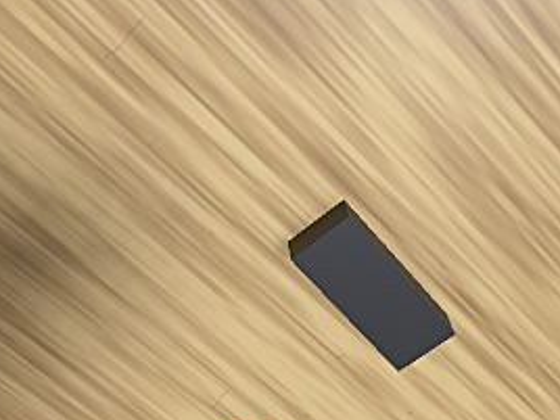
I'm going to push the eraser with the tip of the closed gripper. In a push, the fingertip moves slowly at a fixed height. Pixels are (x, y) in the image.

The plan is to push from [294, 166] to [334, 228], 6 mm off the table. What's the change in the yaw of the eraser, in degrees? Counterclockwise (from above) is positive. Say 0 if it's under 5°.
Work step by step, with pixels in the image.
In the image, it goes mostly down.
The center of mass is at [372, 288].
The push's line passes through the center of mass.
Pushing down, through the center of mass, slides it with almost no turn.
Answer: 0
